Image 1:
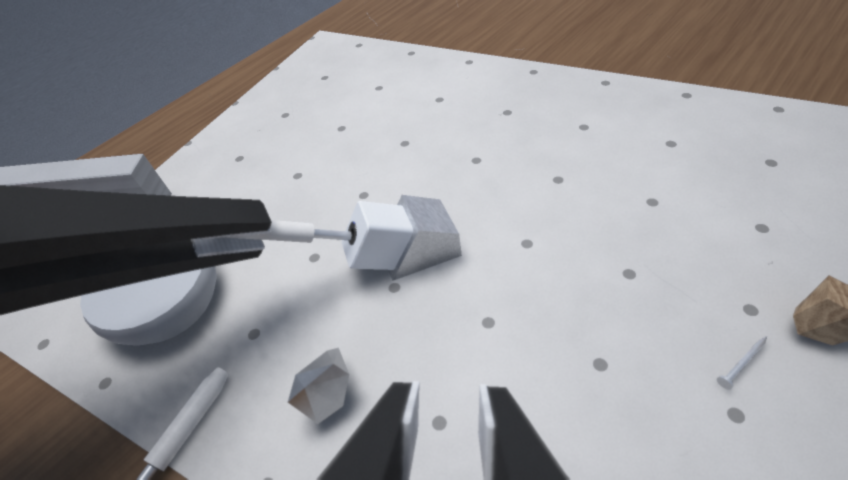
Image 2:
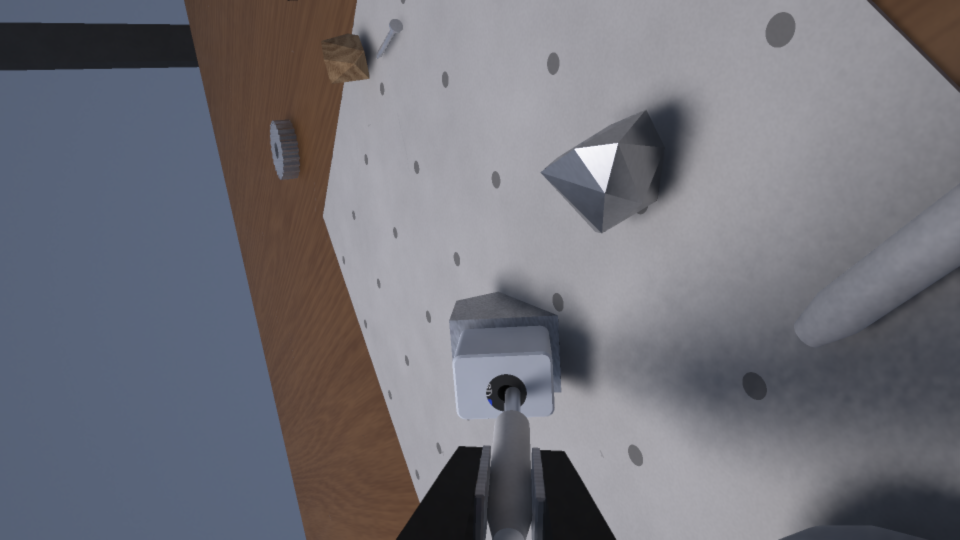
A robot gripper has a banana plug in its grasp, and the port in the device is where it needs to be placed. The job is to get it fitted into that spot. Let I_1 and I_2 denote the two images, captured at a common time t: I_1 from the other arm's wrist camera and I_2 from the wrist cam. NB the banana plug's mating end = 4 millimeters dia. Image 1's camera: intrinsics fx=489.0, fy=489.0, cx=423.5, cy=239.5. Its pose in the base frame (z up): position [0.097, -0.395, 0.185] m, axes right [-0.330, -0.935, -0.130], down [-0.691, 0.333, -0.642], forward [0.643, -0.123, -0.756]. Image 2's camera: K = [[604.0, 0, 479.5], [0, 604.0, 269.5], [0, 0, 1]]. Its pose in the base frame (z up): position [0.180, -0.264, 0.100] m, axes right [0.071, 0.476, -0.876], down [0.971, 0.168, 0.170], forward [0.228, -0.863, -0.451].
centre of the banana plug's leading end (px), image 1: x=350, y=236
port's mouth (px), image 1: x=352, y=233
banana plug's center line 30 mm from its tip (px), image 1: x=282, y=231
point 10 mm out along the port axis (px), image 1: x=330, y=231
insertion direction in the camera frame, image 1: [0.86, 0.06, 0.51]
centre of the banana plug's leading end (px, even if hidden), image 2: x=512, y=392
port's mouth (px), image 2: x=506, y=393
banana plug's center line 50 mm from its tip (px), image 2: x=509, y=511
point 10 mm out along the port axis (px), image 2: x=505, y=410
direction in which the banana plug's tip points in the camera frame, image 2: [0.06, -0.24, 0.97]
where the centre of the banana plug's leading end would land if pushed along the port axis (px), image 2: x=512, y=392
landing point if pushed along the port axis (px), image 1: x=351, y=236
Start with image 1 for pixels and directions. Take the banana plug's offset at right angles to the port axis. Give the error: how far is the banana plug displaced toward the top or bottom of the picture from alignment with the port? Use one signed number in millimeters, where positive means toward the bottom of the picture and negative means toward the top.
+1.3 mm
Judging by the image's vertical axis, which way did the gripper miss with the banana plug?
Down
